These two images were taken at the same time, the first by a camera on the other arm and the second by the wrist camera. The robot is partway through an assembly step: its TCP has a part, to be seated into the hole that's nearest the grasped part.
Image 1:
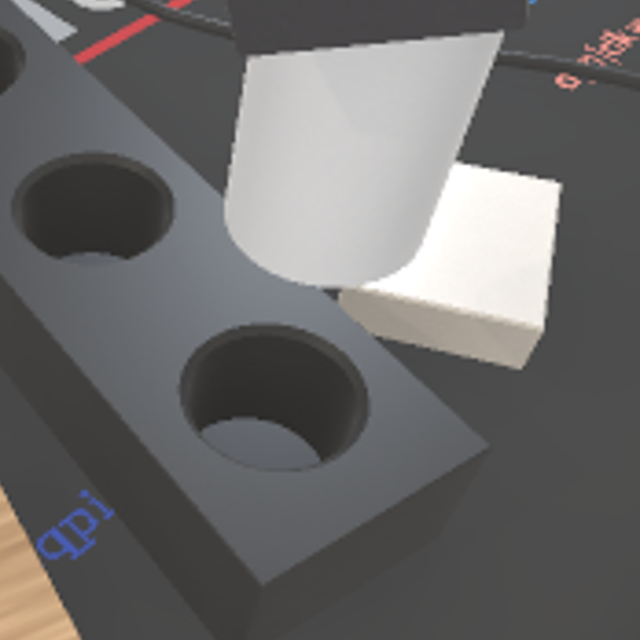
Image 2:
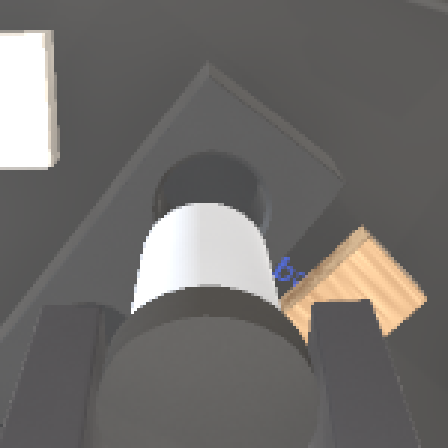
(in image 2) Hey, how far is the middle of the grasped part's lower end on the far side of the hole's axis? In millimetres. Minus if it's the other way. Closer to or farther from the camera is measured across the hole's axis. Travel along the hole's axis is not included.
0

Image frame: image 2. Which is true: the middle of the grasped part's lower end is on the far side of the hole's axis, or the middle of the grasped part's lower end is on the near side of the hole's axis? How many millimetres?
0 mm

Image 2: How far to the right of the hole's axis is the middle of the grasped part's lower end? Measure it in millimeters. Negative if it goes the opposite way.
-2

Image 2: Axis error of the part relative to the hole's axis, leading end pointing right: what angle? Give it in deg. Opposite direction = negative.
0
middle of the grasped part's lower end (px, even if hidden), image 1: [322, 221]
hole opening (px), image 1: [273, 394]
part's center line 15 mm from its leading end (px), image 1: [349, 120]
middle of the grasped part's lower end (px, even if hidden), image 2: [204, 260]
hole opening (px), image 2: [212, 209]
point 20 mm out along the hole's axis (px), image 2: [214, 238]
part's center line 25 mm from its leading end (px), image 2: [206, 317]
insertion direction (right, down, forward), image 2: [0.06, -0.24, 0.97]
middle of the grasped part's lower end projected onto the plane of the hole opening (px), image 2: [203, 208]
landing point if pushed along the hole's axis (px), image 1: [278, 383]
